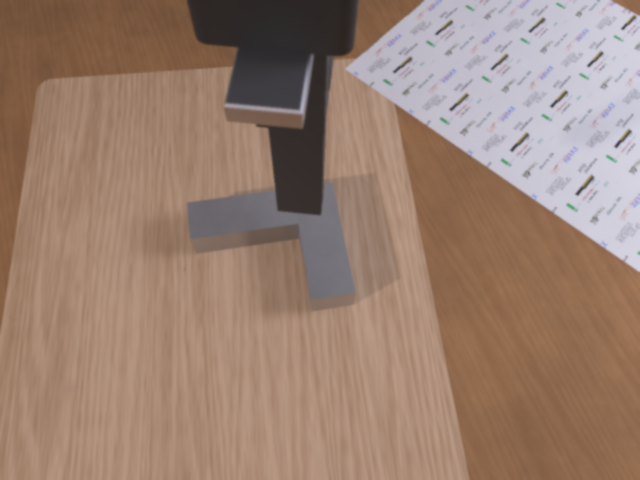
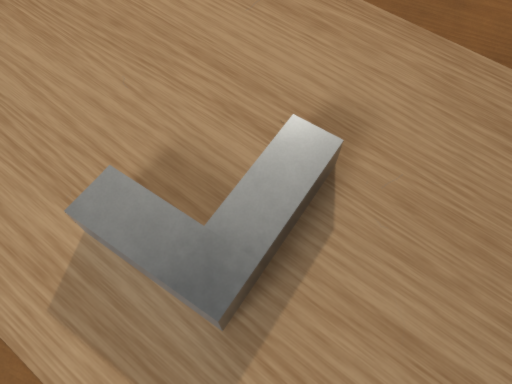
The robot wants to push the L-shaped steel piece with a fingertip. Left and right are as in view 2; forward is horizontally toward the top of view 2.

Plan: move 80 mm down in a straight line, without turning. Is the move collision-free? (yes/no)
yes
